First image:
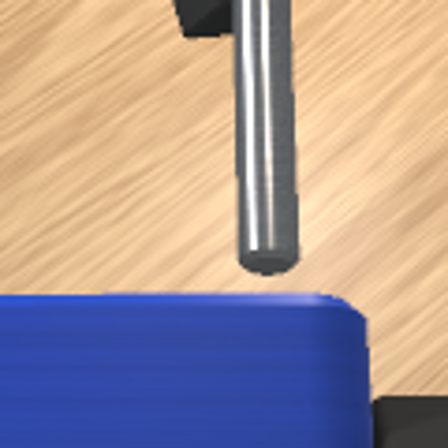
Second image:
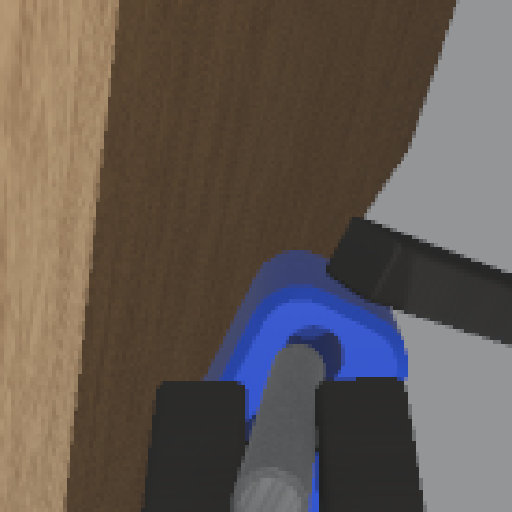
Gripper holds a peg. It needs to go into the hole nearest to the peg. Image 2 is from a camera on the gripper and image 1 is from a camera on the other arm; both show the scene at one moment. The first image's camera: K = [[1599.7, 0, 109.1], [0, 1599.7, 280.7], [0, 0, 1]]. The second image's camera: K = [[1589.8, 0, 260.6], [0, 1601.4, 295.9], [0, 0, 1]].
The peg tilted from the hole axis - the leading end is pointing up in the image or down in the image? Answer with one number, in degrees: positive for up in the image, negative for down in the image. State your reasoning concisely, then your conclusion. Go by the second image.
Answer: Leading end at (298, 369)
50 mm back along its center line: (279, 459)
If it were straight, that would be at (305, 478)
The difference has a component of 18.3 px up in the image
At about 9.37 px/mm, that's 18.3 / 9.37 = 2.0 mm
Its tail end leans asin(2.0 / 50) = 2° that way, so its leading end points down in the image
Answer: -2
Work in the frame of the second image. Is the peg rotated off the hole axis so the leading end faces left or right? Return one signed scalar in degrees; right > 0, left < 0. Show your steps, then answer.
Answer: Leading end at (298, 369)
50 mm back along its center line: (279, 459)
If it were straight, that would be at (305, 478)
The difference has a component of 25.6 px left
At about 9.64 px/mm, that's 25.6 / 9.64 = 2.7 mm
Its tail end leans asin(2.7 / 50) = 3° that way, so its leading end points right
Answer: 3
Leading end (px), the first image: (269, 266)
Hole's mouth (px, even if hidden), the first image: (282, 324)
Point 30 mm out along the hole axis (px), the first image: (273, 84)
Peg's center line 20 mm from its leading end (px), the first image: (264, 113)
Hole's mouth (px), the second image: (313, 356)
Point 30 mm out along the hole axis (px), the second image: (319, 410)
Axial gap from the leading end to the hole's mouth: 7.6 mm
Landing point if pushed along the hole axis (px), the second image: (297, 356)
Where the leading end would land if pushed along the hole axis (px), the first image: (271, 329)
